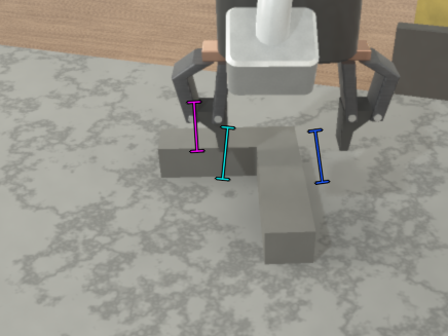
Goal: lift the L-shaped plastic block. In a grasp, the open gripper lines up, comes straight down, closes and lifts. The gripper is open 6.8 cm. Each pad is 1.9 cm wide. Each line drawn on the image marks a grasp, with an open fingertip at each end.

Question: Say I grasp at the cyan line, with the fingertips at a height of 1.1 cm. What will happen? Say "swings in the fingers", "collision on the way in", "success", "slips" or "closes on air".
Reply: success
